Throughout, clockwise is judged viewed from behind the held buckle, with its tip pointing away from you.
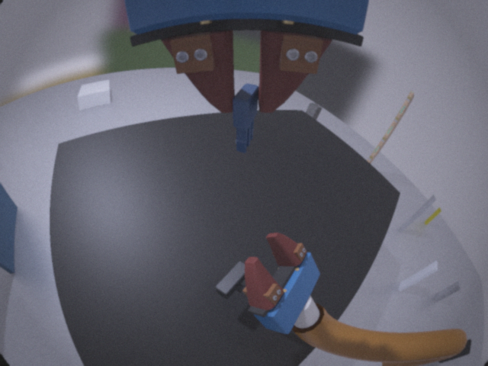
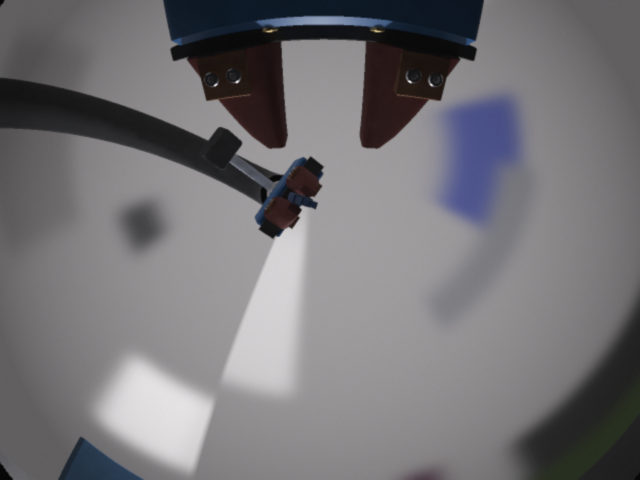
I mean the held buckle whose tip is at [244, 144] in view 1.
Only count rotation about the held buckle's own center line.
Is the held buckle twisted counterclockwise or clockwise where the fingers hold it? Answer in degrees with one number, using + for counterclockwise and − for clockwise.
-19

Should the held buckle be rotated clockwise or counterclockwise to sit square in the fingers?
counterclockwise
